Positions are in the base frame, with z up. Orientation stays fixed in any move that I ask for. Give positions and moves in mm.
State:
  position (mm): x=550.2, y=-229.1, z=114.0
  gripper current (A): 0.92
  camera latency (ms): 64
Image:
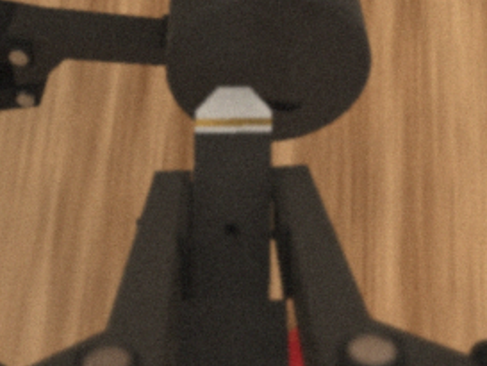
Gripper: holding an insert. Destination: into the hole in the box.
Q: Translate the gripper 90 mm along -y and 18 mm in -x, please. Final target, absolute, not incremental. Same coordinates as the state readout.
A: x=532.2, y=-319.1, z=114.0
